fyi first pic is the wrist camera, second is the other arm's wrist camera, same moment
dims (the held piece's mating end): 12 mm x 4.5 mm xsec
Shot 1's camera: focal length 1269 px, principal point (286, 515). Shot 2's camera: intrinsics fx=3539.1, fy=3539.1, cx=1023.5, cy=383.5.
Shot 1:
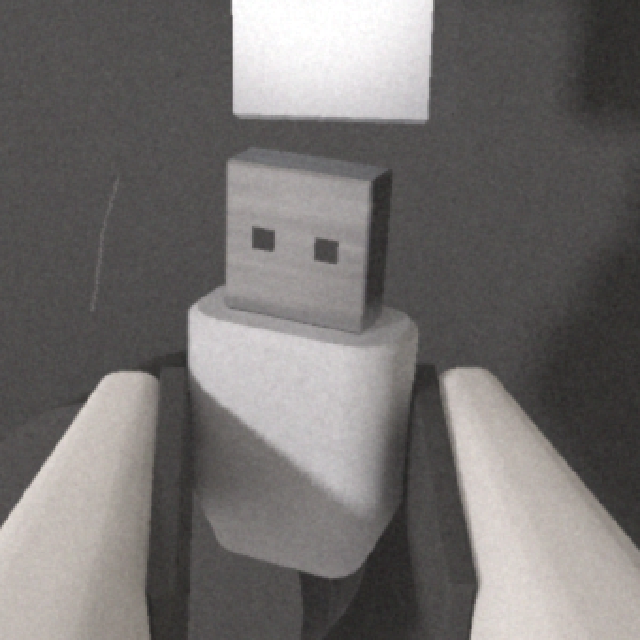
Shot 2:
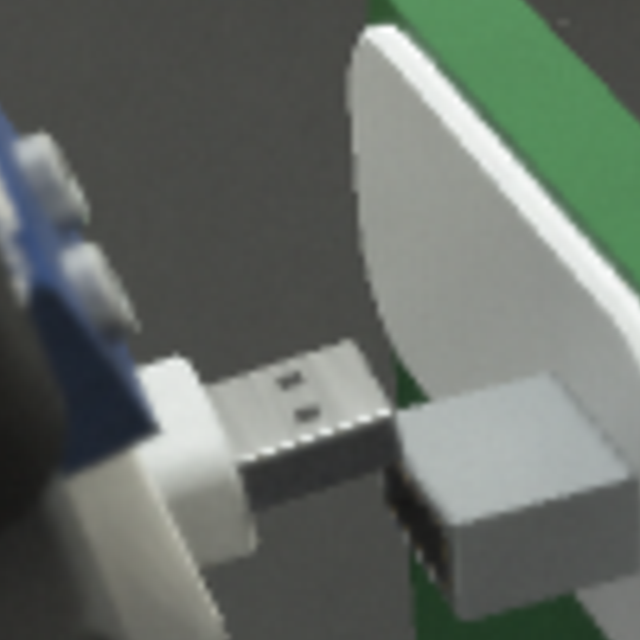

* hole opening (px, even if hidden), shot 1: (345, 118)
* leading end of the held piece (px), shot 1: (309, 163)
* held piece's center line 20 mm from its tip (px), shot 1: (299, 402)
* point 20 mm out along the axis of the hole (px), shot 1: (340, 352)
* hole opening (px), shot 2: (416, 518)
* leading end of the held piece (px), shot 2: (380, 398)
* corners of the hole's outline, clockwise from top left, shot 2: (385, 450), (444, 533), (448, 589), (389, 504)
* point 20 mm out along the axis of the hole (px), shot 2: (159, 586)
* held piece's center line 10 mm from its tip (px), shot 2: (249, 442)
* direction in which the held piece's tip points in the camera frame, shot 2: [0.91, -0.31, 0.28]
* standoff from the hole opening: 2.5 mm
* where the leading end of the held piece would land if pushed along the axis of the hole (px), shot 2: (412, 390)
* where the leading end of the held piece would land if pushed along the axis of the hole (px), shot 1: (309, 129)
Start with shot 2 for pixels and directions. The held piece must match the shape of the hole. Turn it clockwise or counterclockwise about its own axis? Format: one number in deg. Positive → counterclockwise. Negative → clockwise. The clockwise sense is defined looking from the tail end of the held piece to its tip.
-3.6
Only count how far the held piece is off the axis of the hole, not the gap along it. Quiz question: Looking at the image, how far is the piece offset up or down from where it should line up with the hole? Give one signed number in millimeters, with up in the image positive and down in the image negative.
+9.4 mm
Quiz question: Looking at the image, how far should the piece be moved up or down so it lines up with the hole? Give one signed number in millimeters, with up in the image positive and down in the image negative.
-9.4 mm
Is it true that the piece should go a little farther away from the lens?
Yes
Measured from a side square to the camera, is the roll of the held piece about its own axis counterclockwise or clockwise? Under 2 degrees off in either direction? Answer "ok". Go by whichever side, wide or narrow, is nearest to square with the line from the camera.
clockwise
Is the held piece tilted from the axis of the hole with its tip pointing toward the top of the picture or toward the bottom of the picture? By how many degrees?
up, 4.1 degrees
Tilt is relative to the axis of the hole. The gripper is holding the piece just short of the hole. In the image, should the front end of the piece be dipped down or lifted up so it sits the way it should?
down
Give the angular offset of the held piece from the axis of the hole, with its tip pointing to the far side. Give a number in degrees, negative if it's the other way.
-8.9
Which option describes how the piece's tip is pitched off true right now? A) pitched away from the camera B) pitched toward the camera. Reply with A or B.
B
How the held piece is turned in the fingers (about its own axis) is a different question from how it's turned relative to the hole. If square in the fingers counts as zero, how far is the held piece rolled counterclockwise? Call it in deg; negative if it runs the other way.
26.4
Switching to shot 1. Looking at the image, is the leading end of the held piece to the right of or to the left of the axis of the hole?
left
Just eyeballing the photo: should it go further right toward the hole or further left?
It should go further right.
